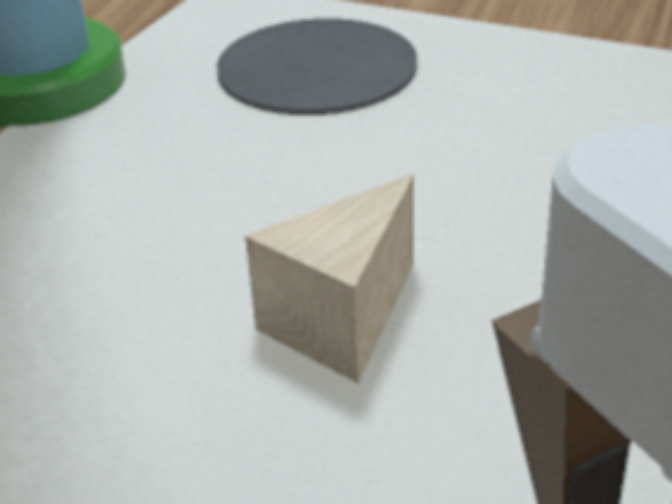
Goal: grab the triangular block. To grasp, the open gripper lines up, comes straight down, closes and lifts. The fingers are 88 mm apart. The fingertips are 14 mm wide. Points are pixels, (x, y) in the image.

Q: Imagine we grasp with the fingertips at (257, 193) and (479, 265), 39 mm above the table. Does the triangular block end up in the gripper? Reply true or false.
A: true
